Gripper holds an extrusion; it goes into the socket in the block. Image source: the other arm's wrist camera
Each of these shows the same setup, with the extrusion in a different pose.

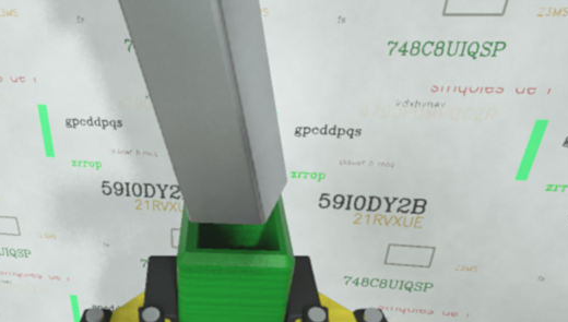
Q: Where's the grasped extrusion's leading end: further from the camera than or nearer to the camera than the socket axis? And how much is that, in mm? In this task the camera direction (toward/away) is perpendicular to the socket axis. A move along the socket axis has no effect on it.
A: 0 mm

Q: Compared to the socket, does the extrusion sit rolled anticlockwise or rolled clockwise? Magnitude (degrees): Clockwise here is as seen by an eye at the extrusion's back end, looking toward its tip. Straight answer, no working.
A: 23 deg clockwise

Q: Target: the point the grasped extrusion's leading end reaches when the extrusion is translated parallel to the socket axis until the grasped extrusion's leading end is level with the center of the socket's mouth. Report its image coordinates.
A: [237, 226]

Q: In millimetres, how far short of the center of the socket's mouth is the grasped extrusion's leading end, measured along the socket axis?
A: 8 mm

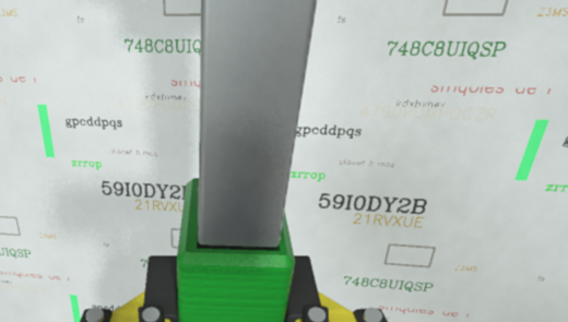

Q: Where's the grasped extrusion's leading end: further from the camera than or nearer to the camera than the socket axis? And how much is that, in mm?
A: 0 mm

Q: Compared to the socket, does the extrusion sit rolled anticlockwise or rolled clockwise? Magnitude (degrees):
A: 0 deg

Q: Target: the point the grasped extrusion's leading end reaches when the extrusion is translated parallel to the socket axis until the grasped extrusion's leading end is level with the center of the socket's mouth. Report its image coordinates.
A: [237, 225]

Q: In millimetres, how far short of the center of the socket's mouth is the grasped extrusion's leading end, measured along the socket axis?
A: 1 mm

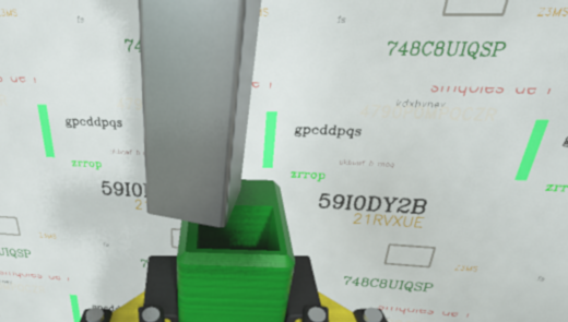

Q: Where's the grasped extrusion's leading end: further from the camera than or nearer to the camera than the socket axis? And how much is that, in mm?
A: 1 mm further

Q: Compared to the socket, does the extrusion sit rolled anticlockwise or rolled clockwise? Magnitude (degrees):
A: 13 deg clockwise

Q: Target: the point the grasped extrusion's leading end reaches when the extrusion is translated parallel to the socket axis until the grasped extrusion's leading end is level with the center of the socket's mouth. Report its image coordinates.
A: [195, 221]

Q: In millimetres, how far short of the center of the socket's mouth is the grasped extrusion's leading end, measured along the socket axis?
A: 7 mm

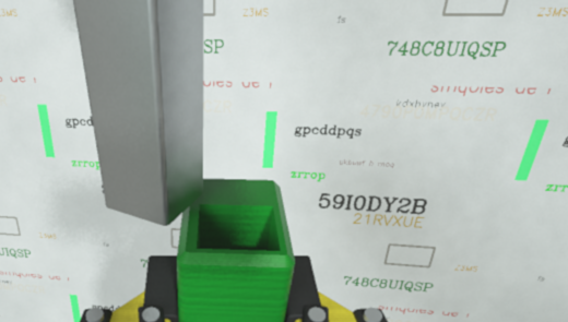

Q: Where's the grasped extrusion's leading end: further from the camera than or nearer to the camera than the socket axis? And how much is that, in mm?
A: 9 mm further

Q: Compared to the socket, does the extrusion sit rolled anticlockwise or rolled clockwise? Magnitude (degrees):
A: 27 deg clockwise

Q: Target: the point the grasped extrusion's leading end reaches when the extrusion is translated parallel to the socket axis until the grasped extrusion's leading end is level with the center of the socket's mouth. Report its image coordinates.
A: [156, 207]

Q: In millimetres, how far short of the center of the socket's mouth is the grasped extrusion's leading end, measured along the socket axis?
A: 3 mm

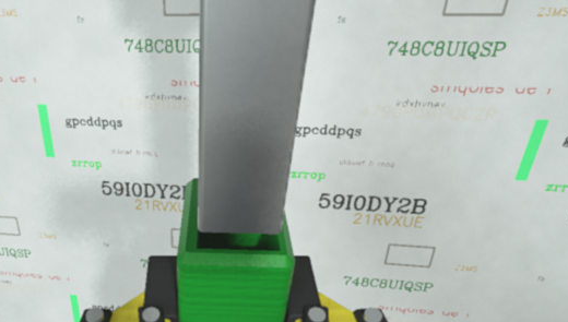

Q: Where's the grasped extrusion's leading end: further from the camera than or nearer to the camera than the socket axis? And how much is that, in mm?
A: 0 mm

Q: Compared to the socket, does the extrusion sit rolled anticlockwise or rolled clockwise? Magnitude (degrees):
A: 0 deg

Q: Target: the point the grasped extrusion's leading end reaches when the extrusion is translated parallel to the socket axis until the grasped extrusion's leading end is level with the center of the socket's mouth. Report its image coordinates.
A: [237, 226]

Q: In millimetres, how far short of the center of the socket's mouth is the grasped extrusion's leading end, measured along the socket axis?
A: 5 mm

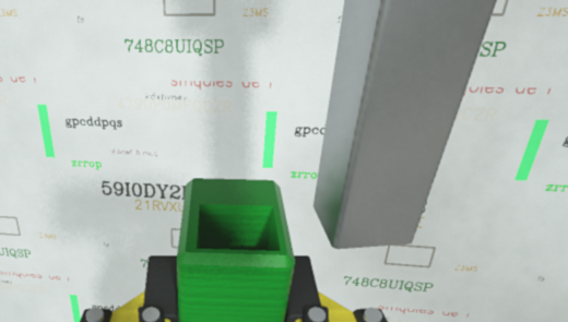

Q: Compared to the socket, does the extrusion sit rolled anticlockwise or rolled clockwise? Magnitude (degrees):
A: 6 deg anticlockwise

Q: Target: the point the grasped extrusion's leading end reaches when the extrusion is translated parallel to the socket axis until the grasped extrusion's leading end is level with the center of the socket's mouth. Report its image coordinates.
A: [358, 228]

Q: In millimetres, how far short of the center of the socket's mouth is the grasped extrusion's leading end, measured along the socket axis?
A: 2 mm

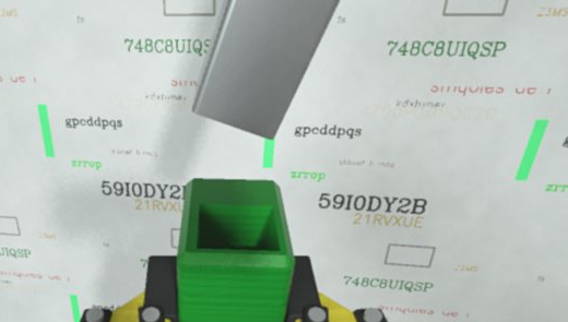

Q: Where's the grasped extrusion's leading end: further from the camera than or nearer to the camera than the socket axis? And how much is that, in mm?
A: 10 mm further

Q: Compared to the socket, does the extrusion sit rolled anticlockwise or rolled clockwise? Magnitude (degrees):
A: 1 deg clockwise

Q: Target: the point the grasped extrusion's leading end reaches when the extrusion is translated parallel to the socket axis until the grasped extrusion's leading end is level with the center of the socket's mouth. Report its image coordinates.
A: [227, 205]

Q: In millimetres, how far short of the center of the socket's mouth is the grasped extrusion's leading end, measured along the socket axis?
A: 27 mm

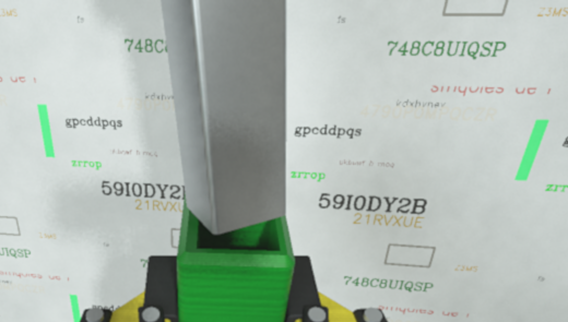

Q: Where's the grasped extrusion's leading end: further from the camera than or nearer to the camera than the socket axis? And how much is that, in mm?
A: 1 mm further

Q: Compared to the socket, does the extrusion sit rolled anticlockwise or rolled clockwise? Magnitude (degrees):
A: 24 deg anticlockwise

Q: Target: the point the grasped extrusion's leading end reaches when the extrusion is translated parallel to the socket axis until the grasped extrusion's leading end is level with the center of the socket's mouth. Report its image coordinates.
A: [233, 222]

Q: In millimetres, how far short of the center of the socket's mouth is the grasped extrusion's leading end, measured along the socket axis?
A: 4 mm
